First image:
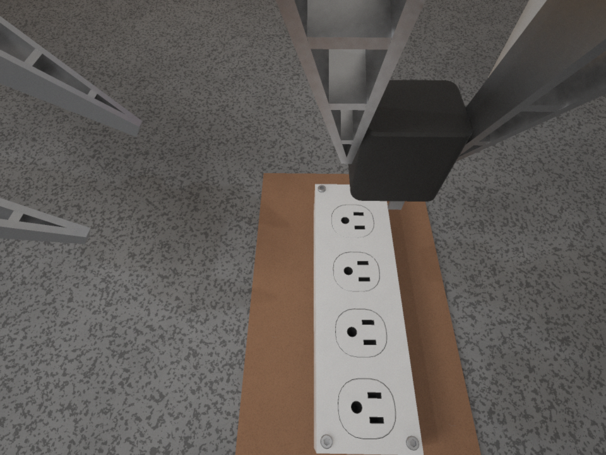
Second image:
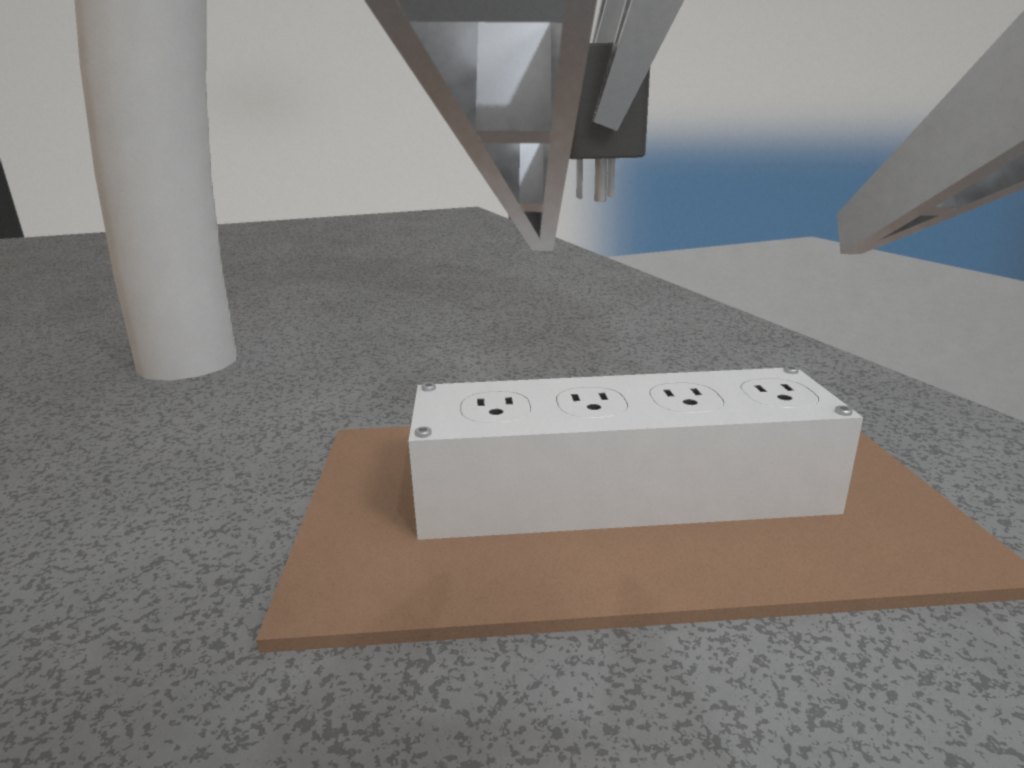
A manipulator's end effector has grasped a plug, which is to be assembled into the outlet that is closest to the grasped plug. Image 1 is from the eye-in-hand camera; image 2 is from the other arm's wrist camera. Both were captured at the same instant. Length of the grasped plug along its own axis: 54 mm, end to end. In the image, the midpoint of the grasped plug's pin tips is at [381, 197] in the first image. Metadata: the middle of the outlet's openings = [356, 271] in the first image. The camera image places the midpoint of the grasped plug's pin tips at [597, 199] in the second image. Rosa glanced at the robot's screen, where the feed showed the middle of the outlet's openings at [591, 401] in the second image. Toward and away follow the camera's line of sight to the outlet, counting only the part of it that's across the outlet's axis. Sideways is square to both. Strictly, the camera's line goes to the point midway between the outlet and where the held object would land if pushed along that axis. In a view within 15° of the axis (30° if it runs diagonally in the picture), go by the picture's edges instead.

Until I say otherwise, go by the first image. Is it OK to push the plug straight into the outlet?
Yes. It's lined up and straight, so push it straight in.

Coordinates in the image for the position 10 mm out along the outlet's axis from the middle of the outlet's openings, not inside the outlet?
[358, 265]

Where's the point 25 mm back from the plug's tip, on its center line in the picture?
[394, 162]

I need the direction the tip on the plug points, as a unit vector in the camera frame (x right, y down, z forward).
[0.00, 0.52, 0.86]

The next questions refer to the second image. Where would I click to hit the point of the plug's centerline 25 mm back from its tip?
[599, 132]

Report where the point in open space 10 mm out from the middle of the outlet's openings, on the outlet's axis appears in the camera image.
[592, 380]

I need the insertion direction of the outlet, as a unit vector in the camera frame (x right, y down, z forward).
[0.02, 0.92, 0.38]

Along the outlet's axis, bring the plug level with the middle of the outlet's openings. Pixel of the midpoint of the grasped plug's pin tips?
[591, 401]

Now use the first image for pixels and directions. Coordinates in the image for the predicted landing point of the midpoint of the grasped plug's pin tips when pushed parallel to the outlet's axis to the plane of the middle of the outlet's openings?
[356, 271]
